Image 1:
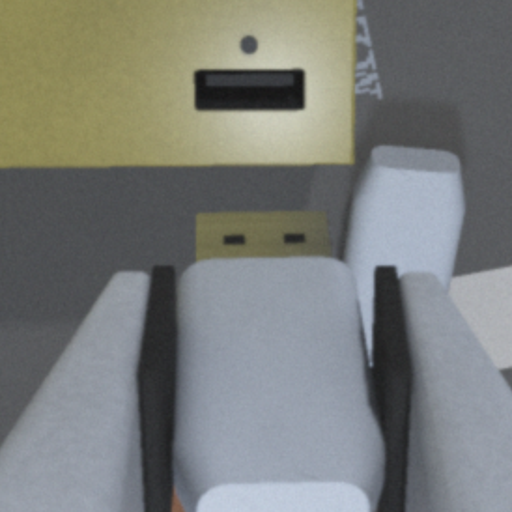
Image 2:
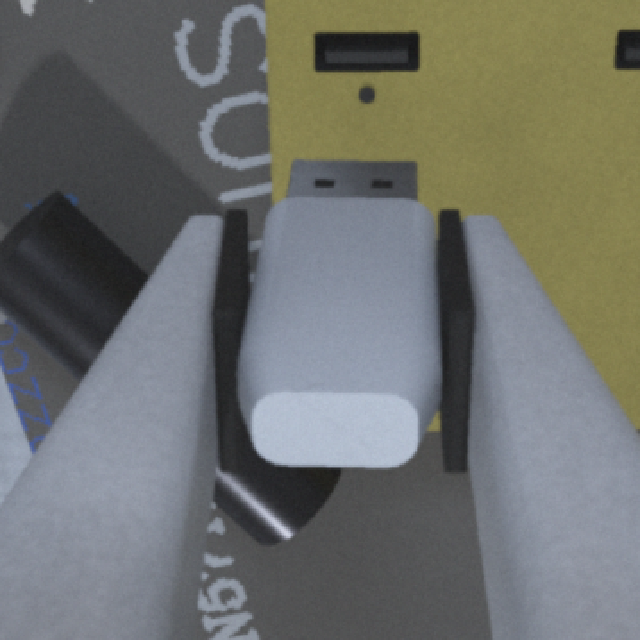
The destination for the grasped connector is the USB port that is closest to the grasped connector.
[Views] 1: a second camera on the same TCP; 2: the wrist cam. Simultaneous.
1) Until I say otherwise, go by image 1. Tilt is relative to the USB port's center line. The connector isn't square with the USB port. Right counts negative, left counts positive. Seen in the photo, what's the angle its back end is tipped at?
-2°
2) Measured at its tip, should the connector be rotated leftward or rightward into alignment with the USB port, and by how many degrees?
Rightward, 2°
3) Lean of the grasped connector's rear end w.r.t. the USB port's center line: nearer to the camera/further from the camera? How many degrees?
further, 1°
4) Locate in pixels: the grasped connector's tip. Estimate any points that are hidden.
[262, 232]
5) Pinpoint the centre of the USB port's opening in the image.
[249, 90]
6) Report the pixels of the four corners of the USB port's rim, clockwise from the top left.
[193, 69], [305, 68], [305, 110], [194, 111]
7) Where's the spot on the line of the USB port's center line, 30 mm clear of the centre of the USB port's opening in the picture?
[245, 202]
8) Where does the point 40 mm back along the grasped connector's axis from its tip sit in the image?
[280, 490]
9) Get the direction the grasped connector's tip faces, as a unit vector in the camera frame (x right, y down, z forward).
[-0.04, -0.53, 0.85]
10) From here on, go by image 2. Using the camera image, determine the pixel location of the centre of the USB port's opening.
[366, 52]
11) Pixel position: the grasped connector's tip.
[354, 180]
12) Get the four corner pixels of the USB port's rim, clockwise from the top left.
[313, 32], [420, 31], [419, 71], [314, 72]
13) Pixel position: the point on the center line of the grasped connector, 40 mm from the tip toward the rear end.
[337, 404]
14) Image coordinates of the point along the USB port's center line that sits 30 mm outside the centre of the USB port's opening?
[370, 160]
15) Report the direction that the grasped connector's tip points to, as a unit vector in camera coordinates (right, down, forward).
[0.04, -0.49, 0.87]
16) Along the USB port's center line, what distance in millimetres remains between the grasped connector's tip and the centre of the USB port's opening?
35.7 mm
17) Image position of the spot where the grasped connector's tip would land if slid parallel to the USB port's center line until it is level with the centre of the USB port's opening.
[352, 48]
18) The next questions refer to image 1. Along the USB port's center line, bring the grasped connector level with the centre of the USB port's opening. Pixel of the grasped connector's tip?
[264, 94]
